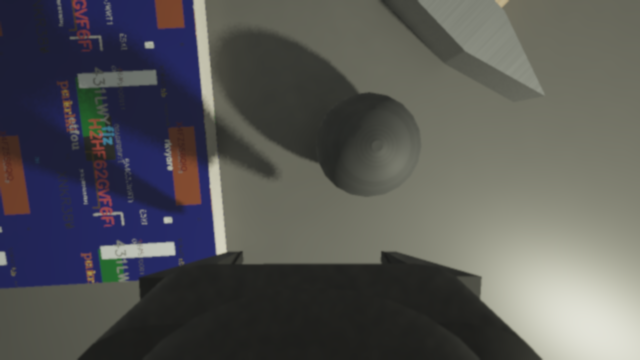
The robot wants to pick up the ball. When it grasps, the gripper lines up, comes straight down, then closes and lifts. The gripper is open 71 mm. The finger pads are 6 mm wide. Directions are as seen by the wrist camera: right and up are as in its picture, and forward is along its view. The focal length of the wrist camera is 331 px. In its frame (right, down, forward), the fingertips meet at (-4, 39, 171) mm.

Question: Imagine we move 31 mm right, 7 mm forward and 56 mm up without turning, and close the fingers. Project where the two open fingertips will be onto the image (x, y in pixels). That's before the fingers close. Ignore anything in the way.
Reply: (304, 148) and (436, 149)

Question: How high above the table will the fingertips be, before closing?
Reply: 33 mm

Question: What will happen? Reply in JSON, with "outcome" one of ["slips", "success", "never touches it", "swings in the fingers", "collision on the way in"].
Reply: {"outcome": "success"}
